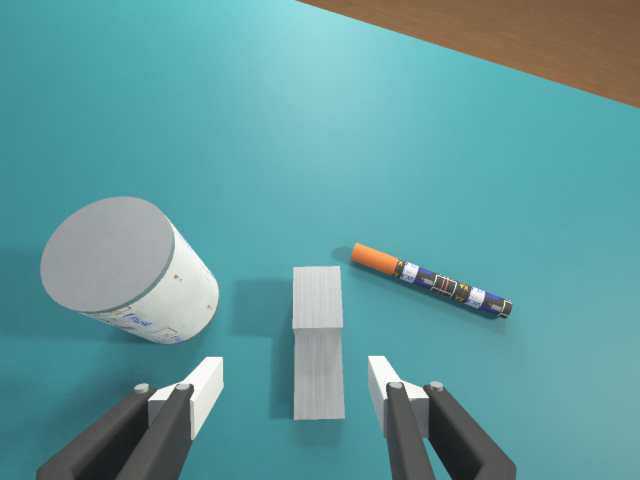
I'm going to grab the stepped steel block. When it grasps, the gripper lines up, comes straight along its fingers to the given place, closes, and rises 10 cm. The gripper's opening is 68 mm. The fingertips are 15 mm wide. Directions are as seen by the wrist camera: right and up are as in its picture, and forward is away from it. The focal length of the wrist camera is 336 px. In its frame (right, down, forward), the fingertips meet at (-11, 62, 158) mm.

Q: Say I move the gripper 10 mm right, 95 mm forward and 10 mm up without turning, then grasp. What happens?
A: It's held firmly, and lifts cleanly.

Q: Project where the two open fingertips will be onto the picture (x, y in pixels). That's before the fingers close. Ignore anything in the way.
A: (272, 309) and (362, 309)

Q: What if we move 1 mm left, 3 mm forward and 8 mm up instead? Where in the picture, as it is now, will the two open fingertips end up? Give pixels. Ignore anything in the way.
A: (222, 352) and (363, 351)

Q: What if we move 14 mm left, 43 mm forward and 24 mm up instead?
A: (220, 304) and (334, 303)

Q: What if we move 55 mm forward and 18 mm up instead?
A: (248, 310) and (355, 310)

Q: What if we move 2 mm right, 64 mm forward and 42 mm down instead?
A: (254, 397) and (357, 396)

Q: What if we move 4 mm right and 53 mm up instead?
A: (232, 260) and (377, 259)

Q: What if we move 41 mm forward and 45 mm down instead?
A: (242, 422) and (358, 421)

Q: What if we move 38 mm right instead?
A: (304, 372) and (448, 371)

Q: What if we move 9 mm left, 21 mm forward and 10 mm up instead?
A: (218, 338) and (345, 337)
